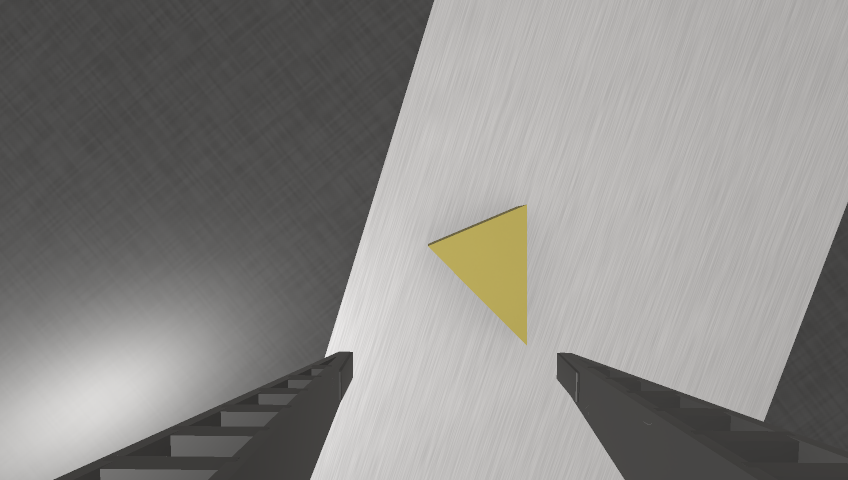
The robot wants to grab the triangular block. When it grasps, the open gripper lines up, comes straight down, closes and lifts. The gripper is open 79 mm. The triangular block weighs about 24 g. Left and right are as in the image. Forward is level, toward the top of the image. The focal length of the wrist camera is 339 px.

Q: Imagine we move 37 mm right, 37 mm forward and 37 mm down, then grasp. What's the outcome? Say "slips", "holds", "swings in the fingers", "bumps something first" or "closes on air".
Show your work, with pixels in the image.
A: Open fingertips: (444, 260) and (605, 260)
Their height above the table: 8 mm
Way in: a finger hits the triangular block at (444, 263).
Answer: bumps something first

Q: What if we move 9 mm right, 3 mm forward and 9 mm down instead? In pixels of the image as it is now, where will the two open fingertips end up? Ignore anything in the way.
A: (379, 348) and (570, 349)

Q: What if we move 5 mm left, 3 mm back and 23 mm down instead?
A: (353, 349) and (526, 350)

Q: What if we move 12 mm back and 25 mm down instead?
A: (365, 368) and (535, 369)

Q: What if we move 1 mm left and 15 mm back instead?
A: (350, 402) and (552, 404)

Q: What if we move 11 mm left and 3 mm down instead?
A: (327, 361) and (525, 362)

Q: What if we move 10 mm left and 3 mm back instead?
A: (328, 373) and (531, 374)

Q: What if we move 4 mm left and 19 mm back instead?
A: (344, 412) and (546, 413)
